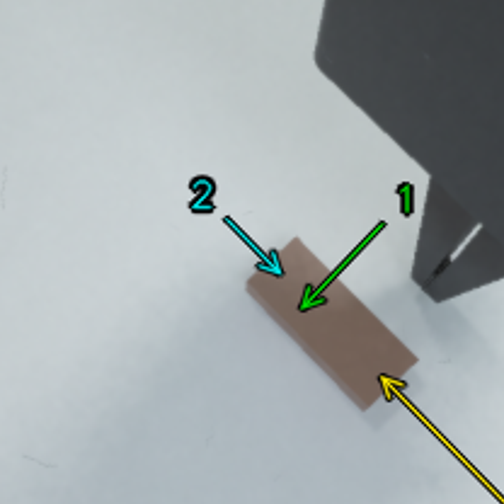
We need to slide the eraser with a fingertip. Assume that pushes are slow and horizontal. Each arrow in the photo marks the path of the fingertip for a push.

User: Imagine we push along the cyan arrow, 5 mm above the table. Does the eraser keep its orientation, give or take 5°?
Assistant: Yes
